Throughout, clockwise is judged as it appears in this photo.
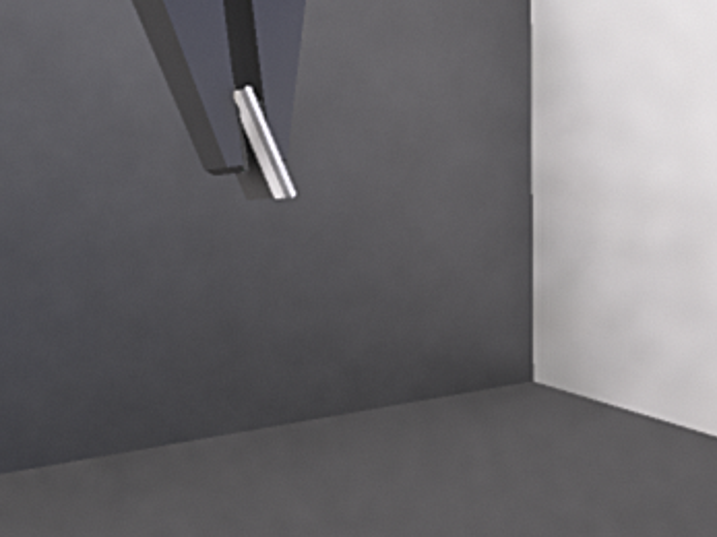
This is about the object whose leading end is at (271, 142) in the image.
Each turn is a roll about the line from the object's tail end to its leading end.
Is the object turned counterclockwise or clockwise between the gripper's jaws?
Counterclockwise
